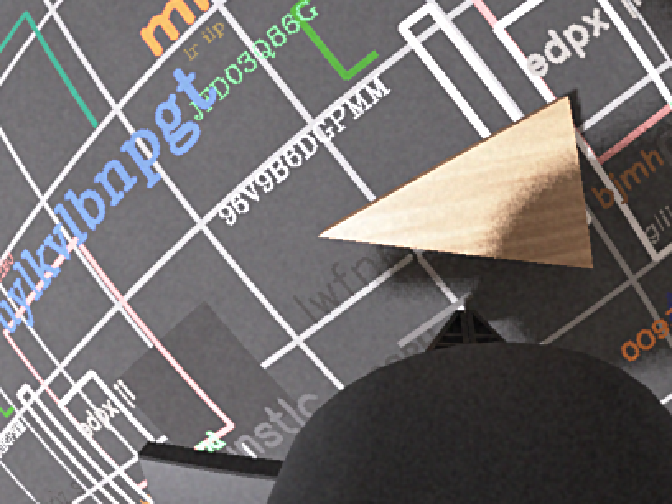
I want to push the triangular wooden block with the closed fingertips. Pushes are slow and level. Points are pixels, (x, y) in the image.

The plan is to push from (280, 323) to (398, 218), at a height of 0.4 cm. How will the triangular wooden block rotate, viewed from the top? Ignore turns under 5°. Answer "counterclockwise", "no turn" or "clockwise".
clockwise
